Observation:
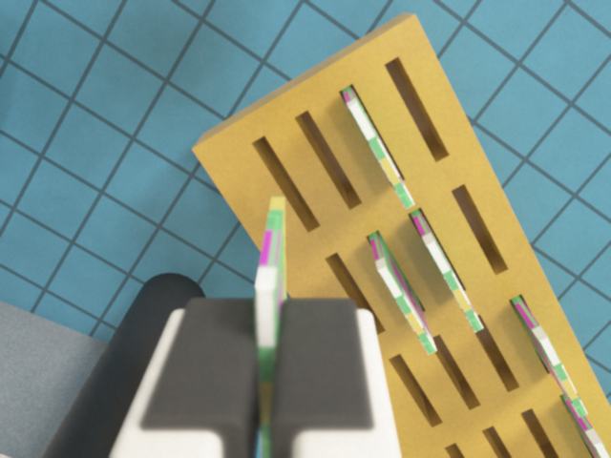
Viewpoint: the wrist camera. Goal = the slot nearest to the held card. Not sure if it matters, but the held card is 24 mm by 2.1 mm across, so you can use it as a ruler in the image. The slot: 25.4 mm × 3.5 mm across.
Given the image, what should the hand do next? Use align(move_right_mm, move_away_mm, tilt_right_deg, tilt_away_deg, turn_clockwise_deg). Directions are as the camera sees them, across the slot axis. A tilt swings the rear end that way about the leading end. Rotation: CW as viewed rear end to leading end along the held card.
align(-0.2, -0.3, 0, 0, -31)
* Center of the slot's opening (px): (287,185)
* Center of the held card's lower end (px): (279,266)
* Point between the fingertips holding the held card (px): (272,341)
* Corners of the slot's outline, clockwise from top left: (251,143), (264,135), (320,225), (308,232)
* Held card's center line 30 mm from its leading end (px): (268,370)
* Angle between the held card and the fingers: 0°
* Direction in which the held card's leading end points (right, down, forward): [0.00, -0.36, 0.93]
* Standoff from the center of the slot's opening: 44.7 mm
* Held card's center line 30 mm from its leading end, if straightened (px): (268,370)
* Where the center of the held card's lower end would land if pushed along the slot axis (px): (287,186)
